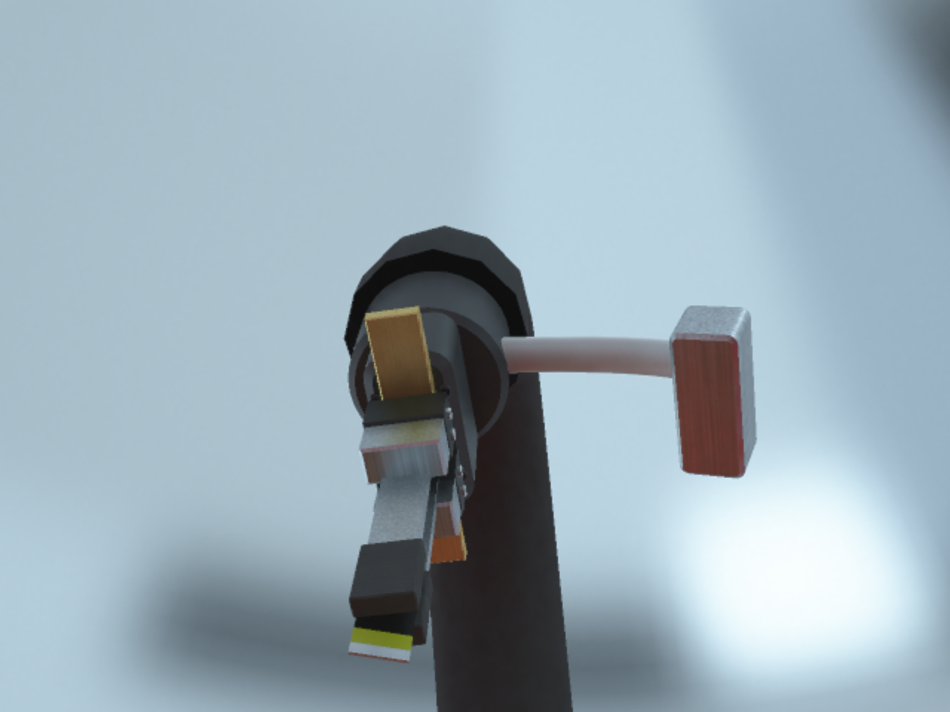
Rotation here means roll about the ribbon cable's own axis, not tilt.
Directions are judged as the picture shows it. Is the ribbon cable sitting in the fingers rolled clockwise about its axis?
Yes
